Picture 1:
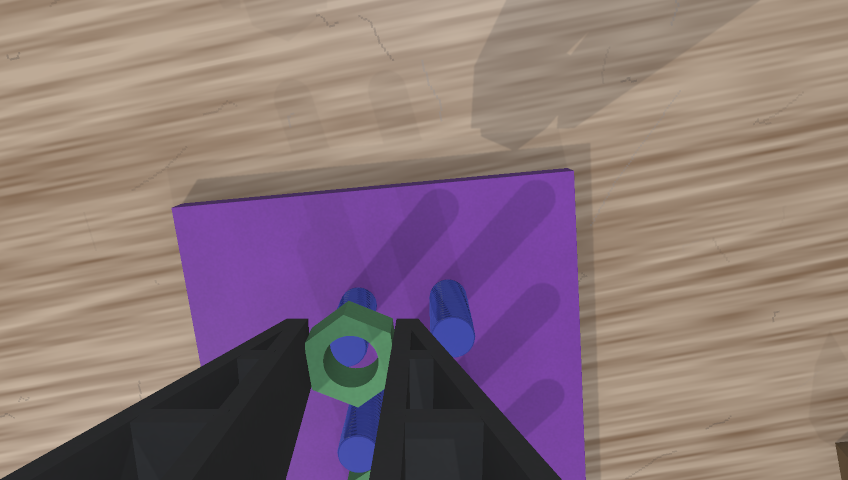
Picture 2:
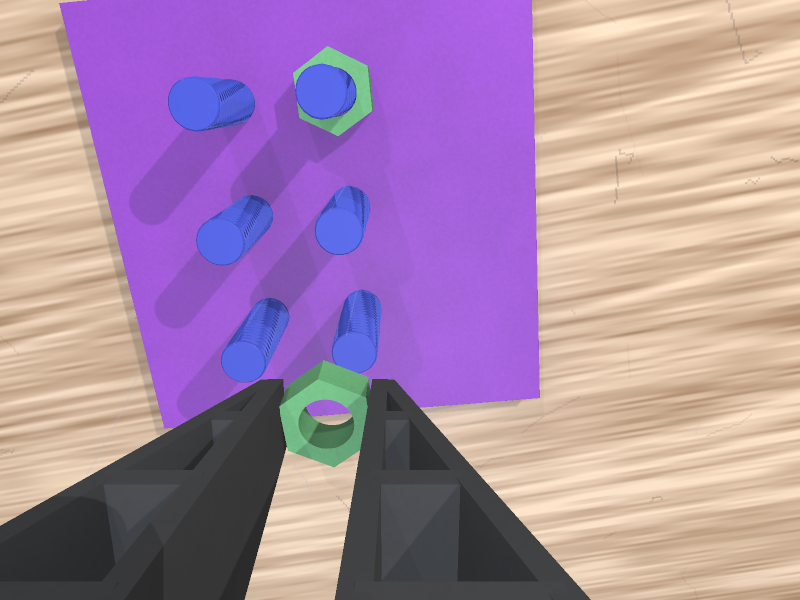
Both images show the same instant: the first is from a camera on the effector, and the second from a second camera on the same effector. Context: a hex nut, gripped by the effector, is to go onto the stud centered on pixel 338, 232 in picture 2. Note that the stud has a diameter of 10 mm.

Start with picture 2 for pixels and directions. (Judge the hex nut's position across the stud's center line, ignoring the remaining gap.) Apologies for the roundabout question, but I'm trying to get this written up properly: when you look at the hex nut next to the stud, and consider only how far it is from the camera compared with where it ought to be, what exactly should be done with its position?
Move it closer to the camera
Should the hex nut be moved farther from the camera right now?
No
